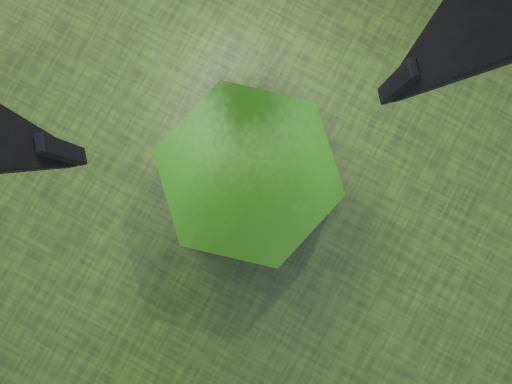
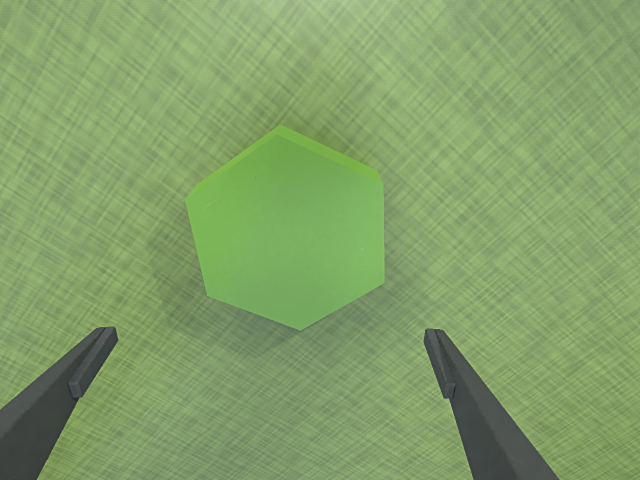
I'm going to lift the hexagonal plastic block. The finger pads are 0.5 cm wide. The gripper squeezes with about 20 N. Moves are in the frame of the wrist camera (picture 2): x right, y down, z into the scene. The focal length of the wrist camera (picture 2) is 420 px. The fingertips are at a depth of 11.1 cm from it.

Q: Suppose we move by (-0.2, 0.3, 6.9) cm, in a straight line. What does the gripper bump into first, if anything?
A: Nothing

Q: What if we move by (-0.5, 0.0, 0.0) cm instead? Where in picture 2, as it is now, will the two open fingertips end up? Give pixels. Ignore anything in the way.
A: (97, 332) and (403, 334)

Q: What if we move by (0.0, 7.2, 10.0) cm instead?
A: (213, 433) and (375, 433)
